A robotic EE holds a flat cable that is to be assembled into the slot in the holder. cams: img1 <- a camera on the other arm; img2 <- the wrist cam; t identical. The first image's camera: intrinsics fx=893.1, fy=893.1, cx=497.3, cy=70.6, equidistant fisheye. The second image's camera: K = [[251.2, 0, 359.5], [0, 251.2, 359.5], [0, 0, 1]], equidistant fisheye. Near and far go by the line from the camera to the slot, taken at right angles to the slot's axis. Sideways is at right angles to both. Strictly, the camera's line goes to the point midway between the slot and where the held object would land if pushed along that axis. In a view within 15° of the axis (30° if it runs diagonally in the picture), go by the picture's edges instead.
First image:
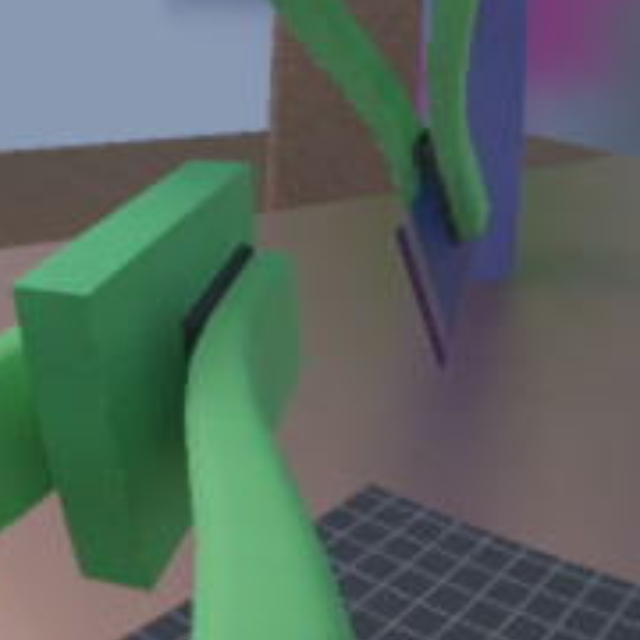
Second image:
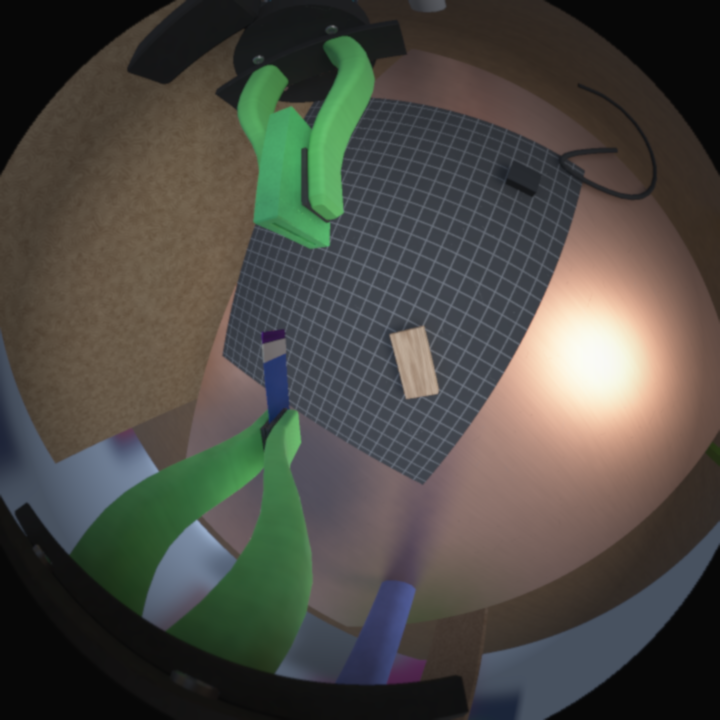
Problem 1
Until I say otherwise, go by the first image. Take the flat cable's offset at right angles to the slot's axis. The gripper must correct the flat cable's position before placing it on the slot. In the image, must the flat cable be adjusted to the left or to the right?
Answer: To the left
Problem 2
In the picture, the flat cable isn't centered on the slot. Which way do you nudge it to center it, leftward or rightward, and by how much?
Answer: Leftward, 22.9 mm
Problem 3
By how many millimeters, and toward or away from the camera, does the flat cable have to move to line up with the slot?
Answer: 2.9 mm toward the camera.
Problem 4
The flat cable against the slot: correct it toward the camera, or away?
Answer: toward the camera
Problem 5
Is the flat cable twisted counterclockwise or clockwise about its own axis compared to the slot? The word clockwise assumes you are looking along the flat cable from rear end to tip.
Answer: clockwise
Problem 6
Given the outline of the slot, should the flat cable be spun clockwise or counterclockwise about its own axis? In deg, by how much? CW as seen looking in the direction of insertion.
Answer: counterclockwise, 15 degrees
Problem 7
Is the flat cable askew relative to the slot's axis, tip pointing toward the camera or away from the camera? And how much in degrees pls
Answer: 0 degrees
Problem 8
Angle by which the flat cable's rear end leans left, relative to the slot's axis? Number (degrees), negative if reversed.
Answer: +1
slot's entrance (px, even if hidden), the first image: x=231, y=281
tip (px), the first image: x=419, y=303
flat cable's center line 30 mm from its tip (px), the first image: x=444, y=233
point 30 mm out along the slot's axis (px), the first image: x=301, y=204
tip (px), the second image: x=274, y=330
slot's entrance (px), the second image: x=296, y=235
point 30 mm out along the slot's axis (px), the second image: x=296, y=339
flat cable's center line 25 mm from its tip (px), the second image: x=278, y=396
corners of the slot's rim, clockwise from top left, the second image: x=270, y=224, x=274, y=223, x=317, y=245, x=313, y=245
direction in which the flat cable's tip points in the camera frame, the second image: [-0.01, -0.99, -0.16]
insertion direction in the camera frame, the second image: [-0.01, -0.99, -0.17]
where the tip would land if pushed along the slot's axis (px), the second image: x=274, y=254
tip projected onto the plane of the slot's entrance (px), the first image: x=384, y=397
